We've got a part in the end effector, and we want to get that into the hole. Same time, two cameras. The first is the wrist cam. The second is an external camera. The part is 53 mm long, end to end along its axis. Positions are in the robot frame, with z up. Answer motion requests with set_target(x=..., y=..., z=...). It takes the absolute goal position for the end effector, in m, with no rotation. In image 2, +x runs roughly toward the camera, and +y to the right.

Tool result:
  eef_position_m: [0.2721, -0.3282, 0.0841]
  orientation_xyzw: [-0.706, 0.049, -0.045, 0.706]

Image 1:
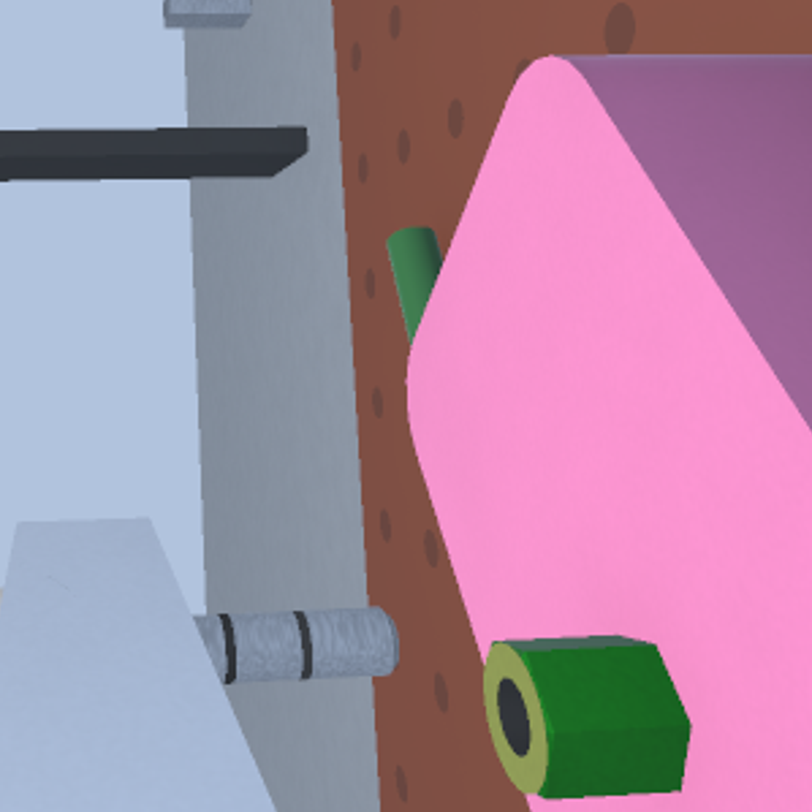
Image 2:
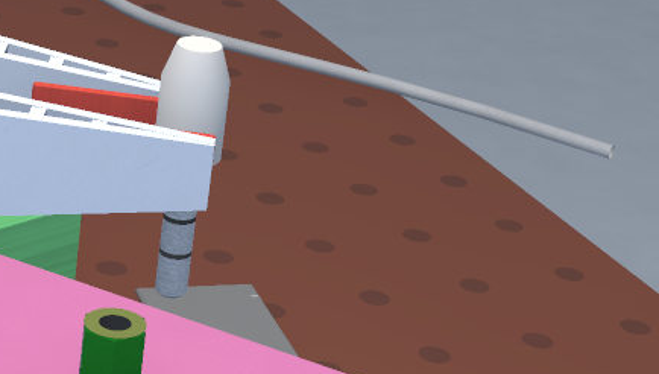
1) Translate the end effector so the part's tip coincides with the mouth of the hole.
set_target(x=0.2710, y=-0.3384, z=0.0761)
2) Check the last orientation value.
[-0.706, 0.049, -0.045, 0.706]
